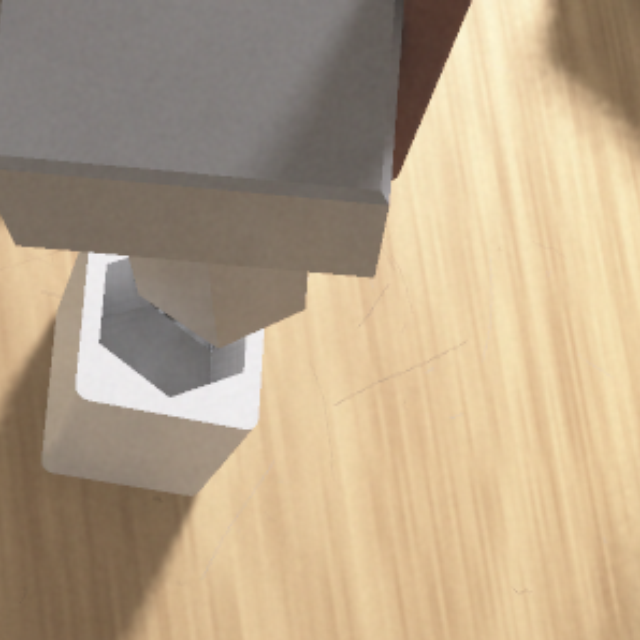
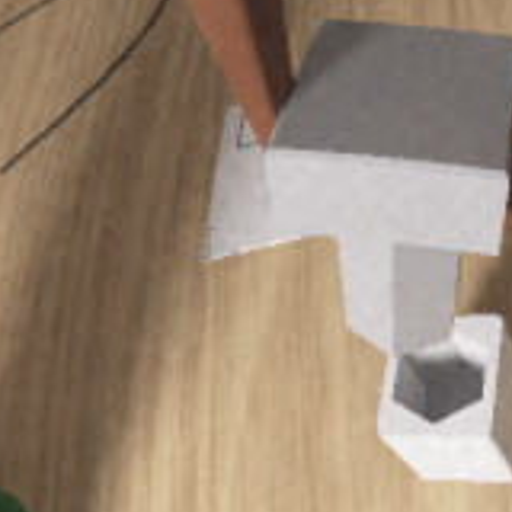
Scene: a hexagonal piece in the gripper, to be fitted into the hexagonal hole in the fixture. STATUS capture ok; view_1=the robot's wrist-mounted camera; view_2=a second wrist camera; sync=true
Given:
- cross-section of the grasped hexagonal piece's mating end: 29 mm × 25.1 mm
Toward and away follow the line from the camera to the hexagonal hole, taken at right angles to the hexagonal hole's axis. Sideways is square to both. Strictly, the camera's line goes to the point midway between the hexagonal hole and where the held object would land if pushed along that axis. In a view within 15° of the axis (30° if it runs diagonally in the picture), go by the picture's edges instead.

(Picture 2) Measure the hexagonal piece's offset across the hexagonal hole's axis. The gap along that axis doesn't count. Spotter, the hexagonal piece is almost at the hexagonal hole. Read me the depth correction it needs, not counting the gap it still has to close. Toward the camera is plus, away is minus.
+3.2 mm
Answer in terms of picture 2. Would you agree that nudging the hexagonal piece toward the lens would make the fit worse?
No
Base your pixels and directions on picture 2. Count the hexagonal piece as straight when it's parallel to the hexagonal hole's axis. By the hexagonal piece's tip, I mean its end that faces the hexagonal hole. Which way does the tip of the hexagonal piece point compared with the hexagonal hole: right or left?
Left
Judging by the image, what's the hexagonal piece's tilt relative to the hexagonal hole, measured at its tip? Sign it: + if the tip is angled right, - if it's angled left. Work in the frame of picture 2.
-19°
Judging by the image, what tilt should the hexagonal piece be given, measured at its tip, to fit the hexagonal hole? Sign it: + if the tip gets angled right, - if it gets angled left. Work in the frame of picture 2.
19°
